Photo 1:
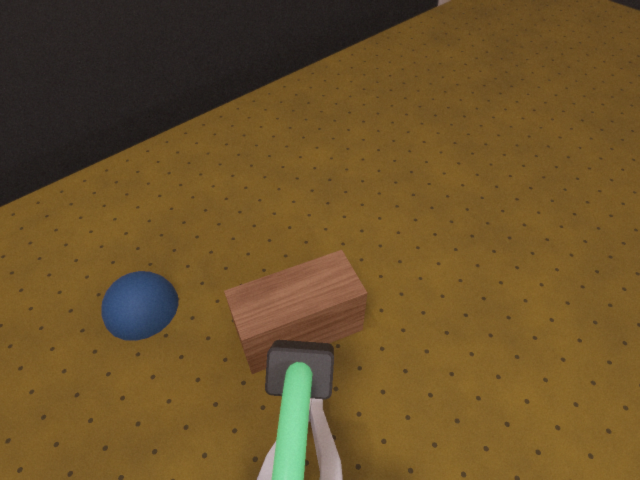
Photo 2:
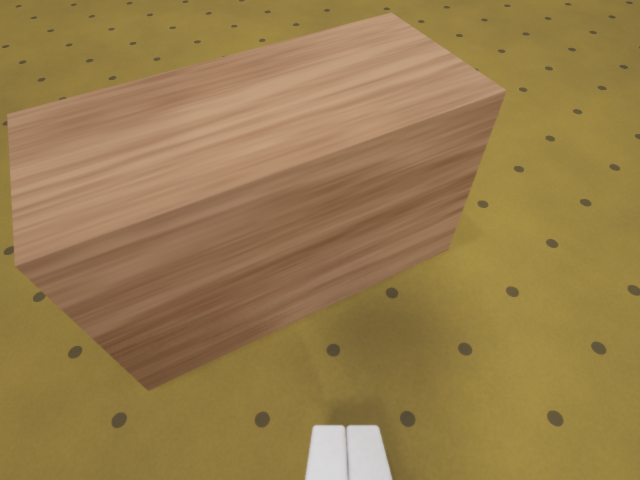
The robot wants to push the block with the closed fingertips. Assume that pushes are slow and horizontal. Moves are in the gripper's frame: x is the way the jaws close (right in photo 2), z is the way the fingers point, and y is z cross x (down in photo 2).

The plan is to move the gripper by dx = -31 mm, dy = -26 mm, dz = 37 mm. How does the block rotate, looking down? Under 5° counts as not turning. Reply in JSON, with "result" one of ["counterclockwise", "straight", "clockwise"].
{"result": "clockwise"}

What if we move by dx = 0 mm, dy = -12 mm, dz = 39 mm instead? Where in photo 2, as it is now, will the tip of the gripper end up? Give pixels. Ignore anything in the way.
(340, 308)
